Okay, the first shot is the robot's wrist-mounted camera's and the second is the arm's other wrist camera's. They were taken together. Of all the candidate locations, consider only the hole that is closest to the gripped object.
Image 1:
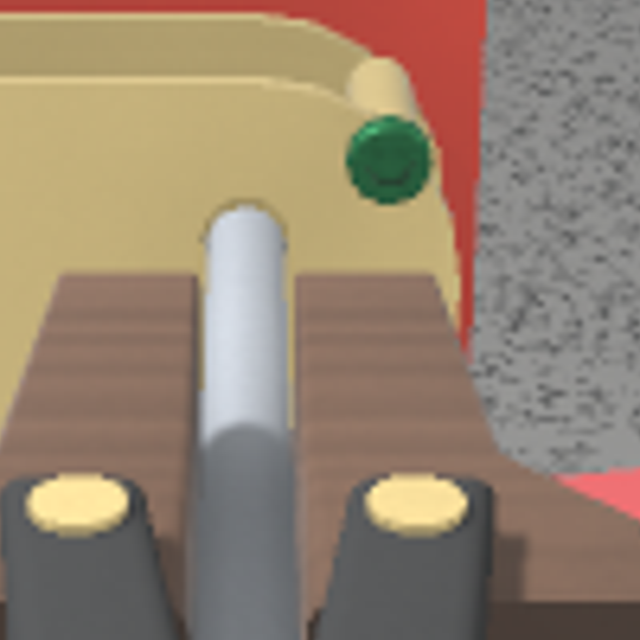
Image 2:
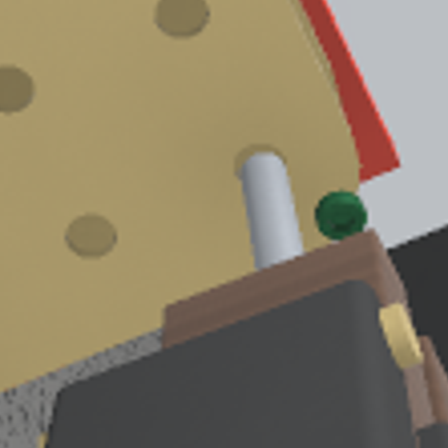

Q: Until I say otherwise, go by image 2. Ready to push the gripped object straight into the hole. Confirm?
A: Yes. It's lined up and straight, so slide it straight in.
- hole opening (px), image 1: [245, 238]
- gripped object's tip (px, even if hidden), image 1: [246, 241]
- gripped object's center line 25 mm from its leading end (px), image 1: [246, 385]
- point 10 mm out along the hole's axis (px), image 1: [245, 290]
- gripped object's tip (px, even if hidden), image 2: [262, 171]
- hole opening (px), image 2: [259, 166]
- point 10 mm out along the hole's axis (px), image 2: [267, 210]
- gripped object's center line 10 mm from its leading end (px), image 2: [271, 216]
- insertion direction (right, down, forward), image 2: [-0.04, -0.35, 0.94]
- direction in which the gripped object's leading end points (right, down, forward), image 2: [-0.04, -0.35, 0.93]
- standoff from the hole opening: 0.001 m
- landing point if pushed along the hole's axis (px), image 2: [261, 165]
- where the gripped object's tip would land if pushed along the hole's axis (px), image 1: [246, 234]
